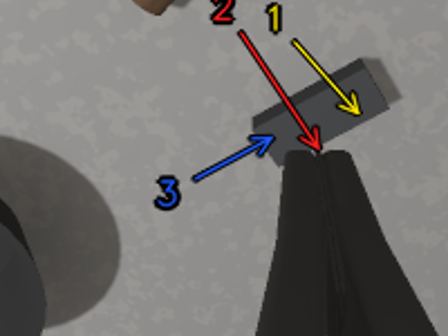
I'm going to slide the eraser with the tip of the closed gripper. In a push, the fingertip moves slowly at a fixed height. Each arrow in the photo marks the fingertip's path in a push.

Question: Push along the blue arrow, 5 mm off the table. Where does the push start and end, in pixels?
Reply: From (195, 178) to (271, 137)

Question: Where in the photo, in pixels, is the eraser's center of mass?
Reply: (318, 113)

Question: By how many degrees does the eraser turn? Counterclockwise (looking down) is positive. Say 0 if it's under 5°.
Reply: 0
